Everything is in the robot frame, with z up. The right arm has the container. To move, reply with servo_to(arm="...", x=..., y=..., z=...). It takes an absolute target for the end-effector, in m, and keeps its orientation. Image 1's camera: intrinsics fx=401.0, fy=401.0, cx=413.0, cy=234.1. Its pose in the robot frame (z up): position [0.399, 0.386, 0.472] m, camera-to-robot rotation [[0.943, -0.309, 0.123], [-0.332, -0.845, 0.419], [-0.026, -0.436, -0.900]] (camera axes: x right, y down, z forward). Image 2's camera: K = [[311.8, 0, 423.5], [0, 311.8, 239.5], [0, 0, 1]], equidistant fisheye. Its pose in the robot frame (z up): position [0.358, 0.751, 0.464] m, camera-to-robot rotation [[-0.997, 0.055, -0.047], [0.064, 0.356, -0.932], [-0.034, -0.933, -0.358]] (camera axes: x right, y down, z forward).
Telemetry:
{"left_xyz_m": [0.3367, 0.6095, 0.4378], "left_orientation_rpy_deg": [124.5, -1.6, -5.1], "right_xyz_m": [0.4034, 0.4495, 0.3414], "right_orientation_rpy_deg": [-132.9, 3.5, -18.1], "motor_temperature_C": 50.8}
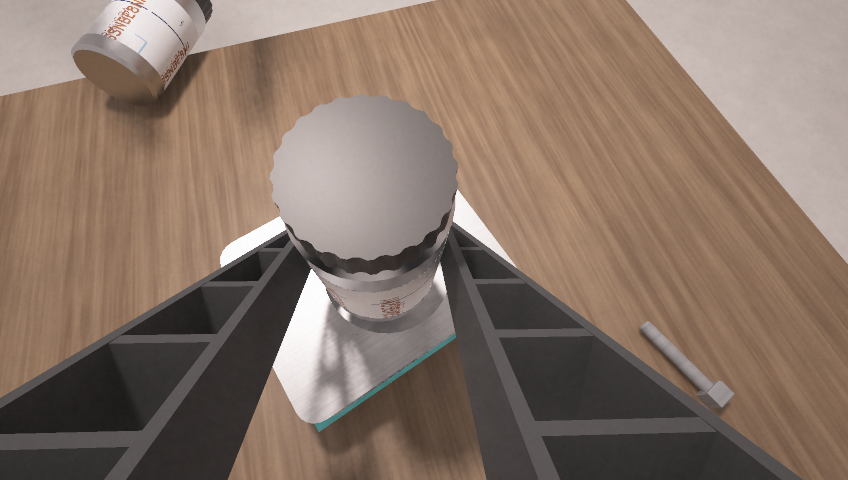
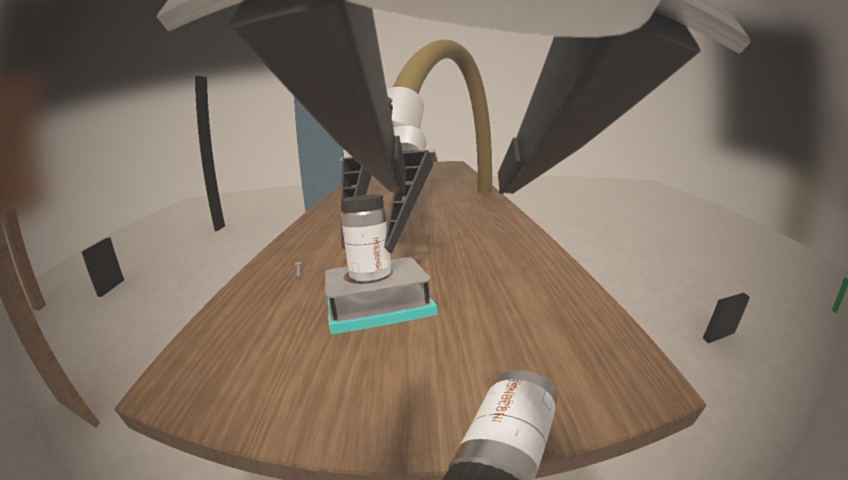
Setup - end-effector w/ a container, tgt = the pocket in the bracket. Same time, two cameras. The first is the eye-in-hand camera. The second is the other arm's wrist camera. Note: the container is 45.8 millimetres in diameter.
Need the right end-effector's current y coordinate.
0.4495
